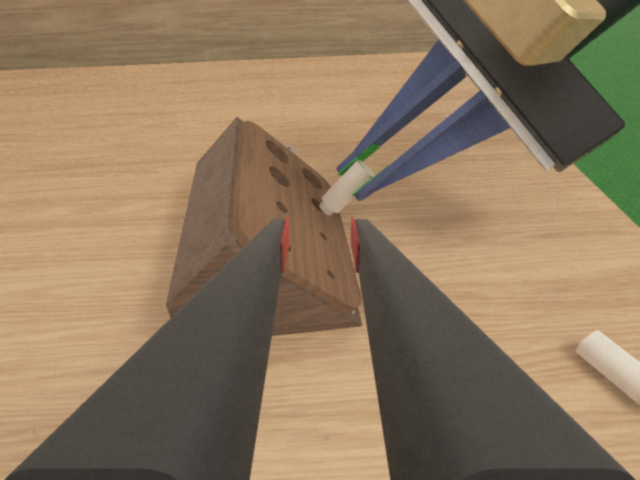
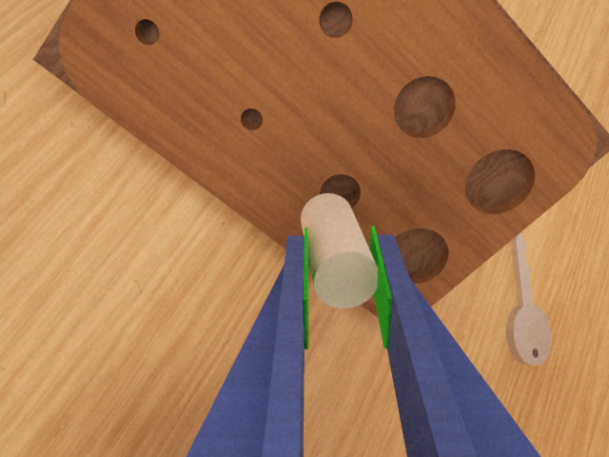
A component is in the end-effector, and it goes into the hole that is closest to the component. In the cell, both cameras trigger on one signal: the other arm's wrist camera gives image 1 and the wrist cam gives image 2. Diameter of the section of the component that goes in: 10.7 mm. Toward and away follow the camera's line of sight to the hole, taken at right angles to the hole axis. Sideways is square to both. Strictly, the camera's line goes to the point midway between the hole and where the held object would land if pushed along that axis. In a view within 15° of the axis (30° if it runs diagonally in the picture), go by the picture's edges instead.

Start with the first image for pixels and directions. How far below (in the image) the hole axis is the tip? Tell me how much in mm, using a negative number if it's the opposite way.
6.1

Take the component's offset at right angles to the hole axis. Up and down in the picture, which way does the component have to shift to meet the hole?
Up

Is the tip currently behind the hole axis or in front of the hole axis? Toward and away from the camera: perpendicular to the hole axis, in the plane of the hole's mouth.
behind

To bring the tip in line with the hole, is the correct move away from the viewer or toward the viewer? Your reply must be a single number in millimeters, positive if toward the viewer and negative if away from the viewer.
3.5

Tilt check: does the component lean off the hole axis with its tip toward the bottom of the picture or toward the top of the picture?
down
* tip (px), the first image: [325, 210]
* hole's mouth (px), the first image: [317, 205]
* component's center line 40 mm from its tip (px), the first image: [365, 168]
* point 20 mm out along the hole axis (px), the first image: [338, 185]
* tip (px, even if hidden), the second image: [324, 210]
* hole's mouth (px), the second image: [340, 193]
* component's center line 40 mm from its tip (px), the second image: [346, 280]
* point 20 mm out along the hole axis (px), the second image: [347, 223]
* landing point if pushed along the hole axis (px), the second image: [324, 209]
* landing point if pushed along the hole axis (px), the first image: [324, 210]

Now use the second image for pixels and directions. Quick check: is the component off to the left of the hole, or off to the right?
It's off to the left.

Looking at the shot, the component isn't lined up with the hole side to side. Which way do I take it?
Right
